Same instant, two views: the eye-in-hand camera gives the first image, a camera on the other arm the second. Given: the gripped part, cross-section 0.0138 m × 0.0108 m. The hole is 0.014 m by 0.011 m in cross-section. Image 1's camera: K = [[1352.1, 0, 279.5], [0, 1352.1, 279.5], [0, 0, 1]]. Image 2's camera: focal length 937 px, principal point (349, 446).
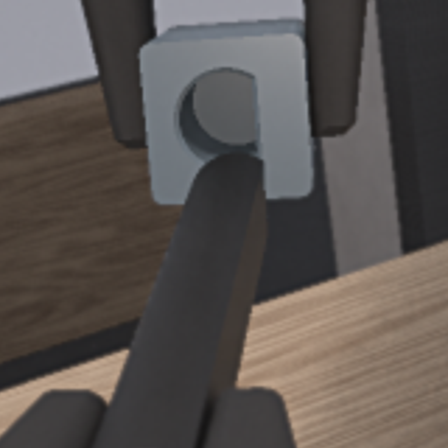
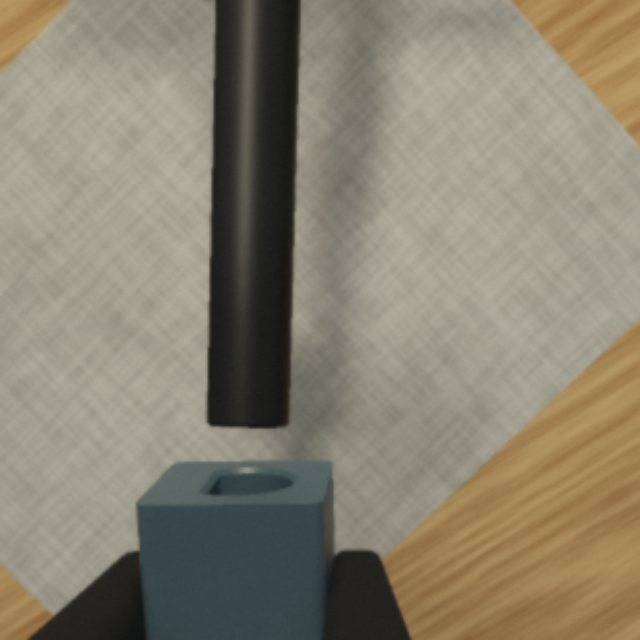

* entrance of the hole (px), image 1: (226, 121)
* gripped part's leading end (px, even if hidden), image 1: (238, 197)
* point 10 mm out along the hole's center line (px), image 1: (221, 131)
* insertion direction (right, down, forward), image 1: [0.03, -0.26, 0.97]
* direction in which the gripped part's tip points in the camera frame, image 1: [0.07, -0.40, 0.91]
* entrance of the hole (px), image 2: (241, 480)
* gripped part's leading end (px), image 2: (241, 425)
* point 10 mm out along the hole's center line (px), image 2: (238, 408)
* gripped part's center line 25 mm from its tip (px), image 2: (246, 251)
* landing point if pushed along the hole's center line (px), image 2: (243, 463)
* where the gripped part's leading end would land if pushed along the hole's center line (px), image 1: (240, 189)
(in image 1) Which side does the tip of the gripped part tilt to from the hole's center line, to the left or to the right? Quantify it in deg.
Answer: 2.1 degrees right
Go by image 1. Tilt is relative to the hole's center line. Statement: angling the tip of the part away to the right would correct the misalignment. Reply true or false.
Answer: false
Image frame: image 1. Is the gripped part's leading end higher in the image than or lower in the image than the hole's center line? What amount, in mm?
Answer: 10.1 mm lower
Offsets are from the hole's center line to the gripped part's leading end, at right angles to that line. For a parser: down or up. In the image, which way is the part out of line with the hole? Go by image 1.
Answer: down
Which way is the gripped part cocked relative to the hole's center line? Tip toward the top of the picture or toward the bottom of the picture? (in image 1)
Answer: up
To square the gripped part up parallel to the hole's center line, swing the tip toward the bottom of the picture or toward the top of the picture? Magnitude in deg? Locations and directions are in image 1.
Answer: 8.9 degrees down
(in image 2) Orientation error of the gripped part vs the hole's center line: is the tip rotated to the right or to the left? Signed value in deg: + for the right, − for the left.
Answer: -4.0
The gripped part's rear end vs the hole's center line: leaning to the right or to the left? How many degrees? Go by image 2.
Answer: 4.0 degrees right
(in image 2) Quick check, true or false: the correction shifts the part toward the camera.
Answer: True
